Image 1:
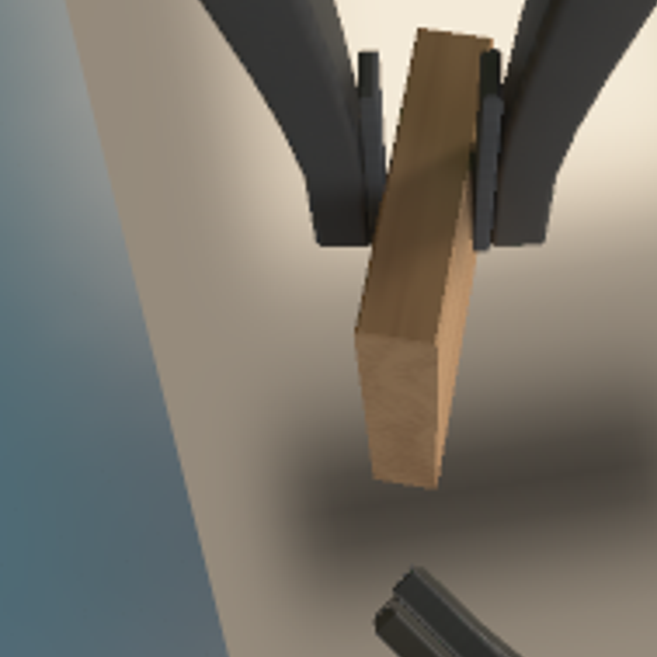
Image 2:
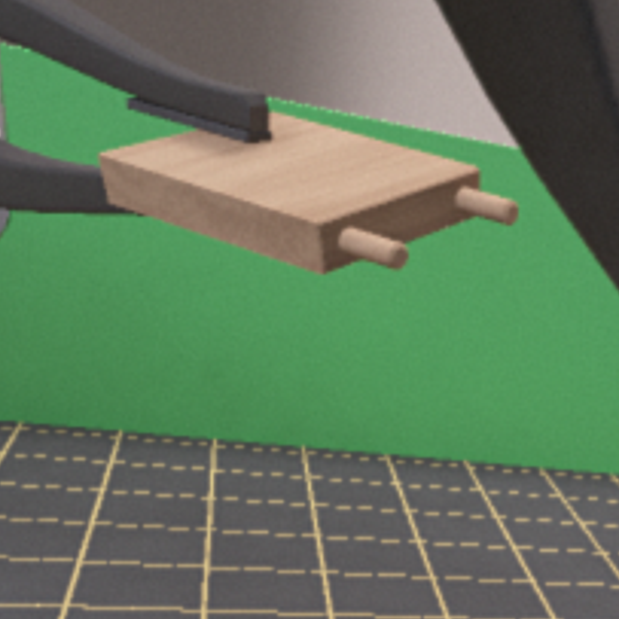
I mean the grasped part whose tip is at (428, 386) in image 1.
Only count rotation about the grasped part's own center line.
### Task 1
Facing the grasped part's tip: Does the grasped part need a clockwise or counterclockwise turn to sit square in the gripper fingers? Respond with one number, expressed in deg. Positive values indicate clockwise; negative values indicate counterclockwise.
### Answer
10
